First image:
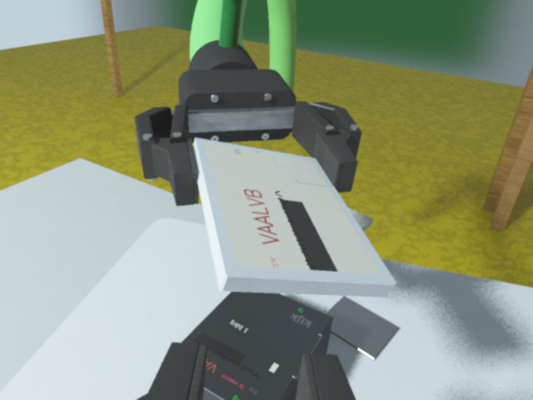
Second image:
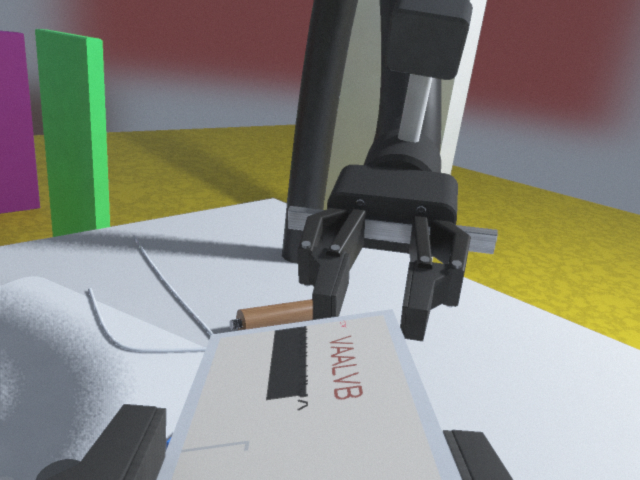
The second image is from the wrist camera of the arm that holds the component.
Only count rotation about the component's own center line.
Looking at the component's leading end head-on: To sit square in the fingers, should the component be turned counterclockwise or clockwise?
counterclockwise
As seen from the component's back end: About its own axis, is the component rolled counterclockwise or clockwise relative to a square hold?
counterclockwise
